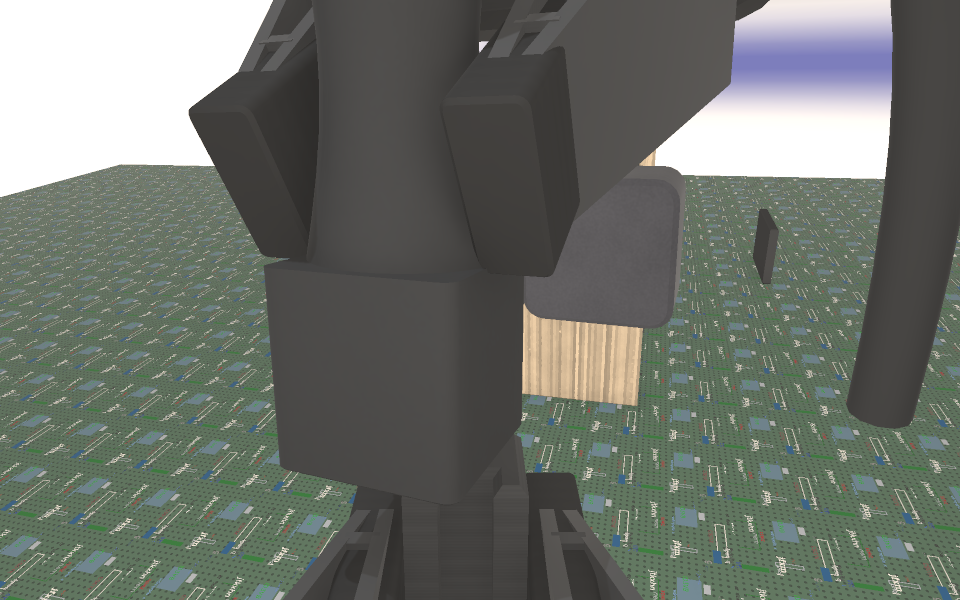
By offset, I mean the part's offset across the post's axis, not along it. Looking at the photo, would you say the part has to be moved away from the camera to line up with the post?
Yes
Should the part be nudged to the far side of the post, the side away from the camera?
Yes
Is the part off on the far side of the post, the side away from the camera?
No
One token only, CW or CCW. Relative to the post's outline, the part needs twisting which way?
CCW
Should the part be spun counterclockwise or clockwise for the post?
Counterclockwise
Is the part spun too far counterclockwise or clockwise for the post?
Clockwise
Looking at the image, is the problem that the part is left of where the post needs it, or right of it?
It's left of it.
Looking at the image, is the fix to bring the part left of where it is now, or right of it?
The fix is to bring it right.
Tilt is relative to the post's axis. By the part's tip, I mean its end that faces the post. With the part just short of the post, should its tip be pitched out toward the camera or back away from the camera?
Back away from the camera
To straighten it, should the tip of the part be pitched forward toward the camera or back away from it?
The tip should be pitched back away from the camera.
